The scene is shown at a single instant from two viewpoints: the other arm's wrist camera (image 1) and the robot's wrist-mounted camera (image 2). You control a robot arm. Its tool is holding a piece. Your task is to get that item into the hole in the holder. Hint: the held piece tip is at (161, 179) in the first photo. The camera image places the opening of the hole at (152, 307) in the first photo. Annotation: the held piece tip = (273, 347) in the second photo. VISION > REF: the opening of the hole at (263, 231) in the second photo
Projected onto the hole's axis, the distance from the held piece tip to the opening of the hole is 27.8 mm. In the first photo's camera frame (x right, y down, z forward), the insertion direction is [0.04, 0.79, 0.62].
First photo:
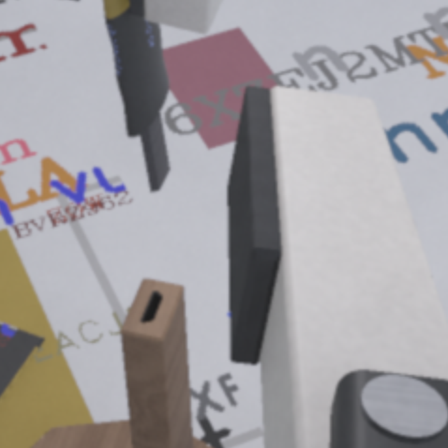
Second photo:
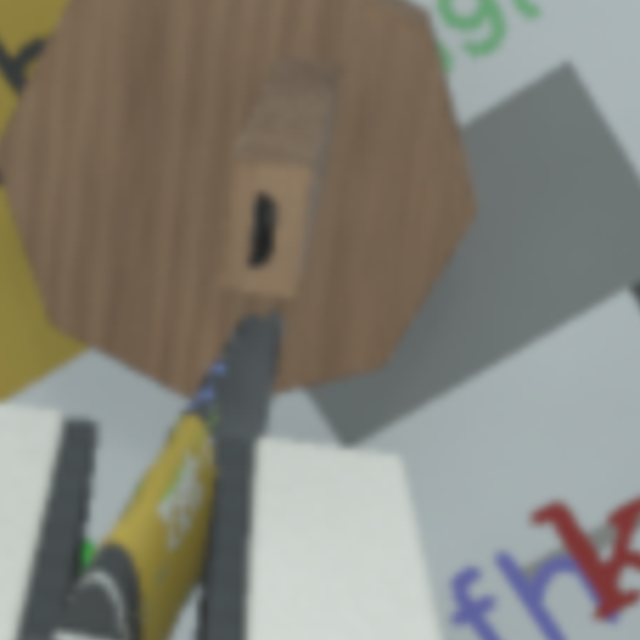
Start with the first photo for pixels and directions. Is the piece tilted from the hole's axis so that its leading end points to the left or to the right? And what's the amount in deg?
5° right

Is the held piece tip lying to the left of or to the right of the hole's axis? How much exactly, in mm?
2.6 mm right

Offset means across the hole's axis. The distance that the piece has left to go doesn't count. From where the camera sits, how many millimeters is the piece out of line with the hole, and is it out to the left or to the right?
2.6 mm, to the right

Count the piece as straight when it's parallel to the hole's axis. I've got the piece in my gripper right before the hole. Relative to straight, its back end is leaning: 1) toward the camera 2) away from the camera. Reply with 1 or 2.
2

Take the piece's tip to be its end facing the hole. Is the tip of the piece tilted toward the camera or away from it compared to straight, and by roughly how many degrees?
Toward the camera, 2°

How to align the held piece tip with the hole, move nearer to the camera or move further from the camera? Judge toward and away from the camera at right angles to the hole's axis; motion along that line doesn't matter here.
Further

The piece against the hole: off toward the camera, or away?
toward the camera

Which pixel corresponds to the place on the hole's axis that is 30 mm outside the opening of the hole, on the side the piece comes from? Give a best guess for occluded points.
(140, 160)

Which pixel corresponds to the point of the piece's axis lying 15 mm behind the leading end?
(146, 95)

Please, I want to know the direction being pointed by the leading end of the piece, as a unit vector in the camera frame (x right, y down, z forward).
[0.12, 0.79, 0.60]

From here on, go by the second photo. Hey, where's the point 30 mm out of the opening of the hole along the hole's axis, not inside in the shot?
(227, 342)

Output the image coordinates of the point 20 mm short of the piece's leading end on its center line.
(219, 445)

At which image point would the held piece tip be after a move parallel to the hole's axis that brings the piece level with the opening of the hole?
(299, 243)

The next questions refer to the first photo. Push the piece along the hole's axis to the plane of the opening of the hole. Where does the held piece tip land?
(170, 314)
